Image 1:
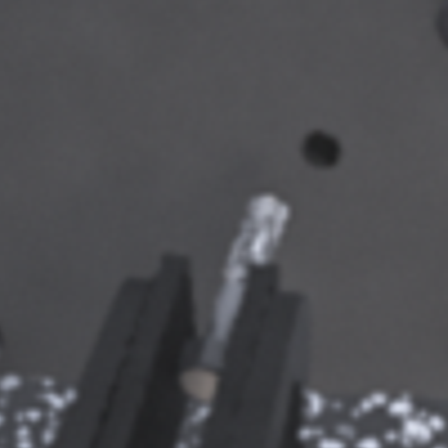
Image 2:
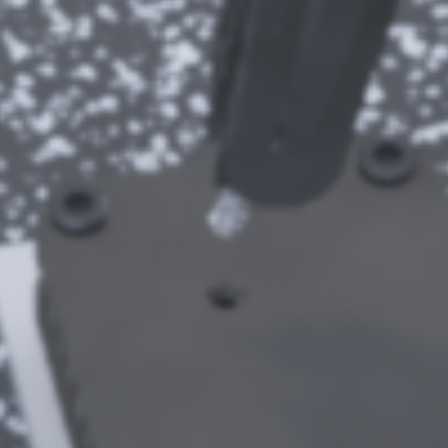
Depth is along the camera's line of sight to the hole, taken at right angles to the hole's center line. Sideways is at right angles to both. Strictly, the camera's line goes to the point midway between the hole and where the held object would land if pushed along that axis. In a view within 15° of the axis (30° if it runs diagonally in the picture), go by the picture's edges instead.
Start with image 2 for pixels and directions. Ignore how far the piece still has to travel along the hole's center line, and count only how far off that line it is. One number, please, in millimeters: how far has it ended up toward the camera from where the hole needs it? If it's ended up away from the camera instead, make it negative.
+2.0 mm

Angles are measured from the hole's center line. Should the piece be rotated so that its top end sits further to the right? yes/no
no

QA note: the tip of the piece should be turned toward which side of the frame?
Right

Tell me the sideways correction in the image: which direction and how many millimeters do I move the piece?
Right, 0.7 mm

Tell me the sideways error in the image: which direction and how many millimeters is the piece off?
Left, 0.7 mm
